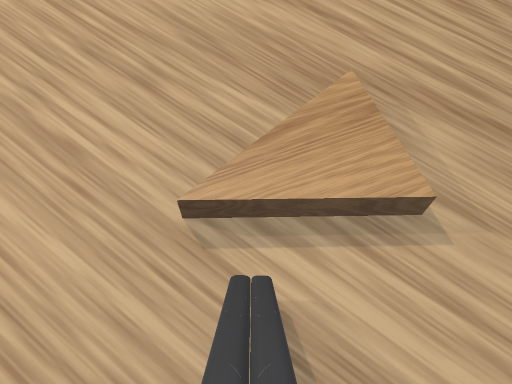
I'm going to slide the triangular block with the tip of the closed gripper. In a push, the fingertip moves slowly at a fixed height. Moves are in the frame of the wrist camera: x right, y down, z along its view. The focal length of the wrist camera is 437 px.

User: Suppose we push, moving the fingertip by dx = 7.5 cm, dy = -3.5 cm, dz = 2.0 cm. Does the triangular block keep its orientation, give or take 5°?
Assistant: No.

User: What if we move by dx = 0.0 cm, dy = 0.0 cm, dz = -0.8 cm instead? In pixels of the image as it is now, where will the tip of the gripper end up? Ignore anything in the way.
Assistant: (250, 293)
